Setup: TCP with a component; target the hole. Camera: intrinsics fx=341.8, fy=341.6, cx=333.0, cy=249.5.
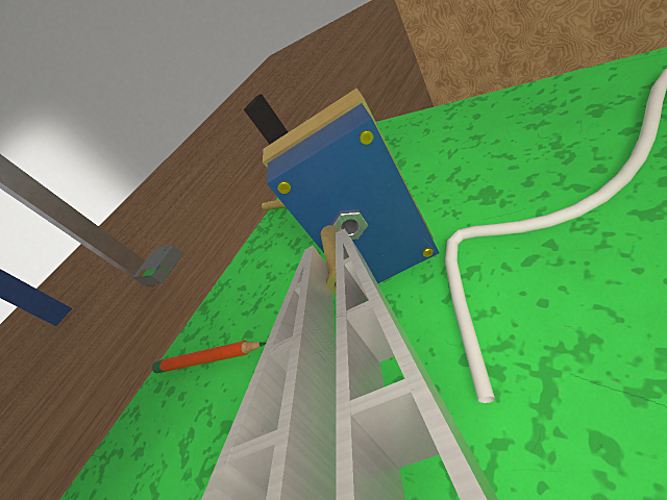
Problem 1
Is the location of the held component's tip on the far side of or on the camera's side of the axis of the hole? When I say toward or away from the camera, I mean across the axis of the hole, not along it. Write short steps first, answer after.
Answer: Leading end at (330, 233), hole at (349, 227)
Gap along the axis ≈ 13.8 mm
Pushed straight in, it lands at (326, 216)
Its miss has a component of 16.7 px towards the camera
Scale that way ≈ 1.7 px/mm
Offset = 16.7 / 1.7 = 9.8 mm
So: Camera's side

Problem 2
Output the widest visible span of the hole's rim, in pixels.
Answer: 18 px

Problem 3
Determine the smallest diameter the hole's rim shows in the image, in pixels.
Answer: 15 px

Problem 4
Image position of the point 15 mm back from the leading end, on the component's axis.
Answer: (334, 253)

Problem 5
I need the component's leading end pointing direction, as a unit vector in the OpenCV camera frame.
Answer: [-0.14, -0.57, 0.81]

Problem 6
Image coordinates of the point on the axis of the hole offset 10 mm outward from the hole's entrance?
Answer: (353, 239)

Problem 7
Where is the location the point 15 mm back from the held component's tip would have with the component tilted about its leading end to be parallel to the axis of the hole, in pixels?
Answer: (334, 255)

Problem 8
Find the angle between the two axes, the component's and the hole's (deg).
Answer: 4 deg
